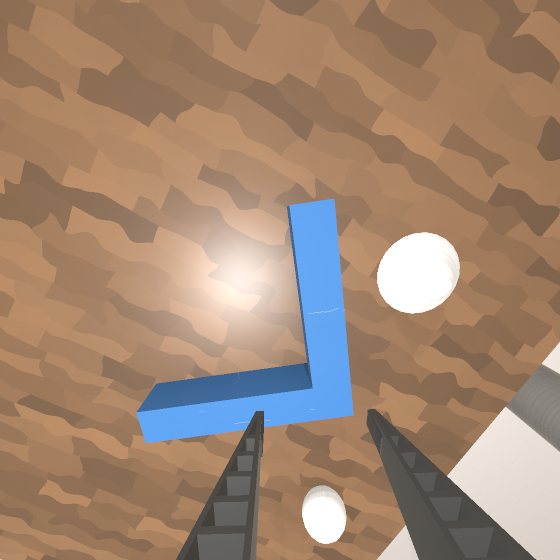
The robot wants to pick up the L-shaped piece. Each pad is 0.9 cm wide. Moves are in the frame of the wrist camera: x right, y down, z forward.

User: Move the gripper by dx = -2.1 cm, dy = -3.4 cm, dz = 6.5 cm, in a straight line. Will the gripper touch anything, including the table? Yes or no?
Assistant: Yes
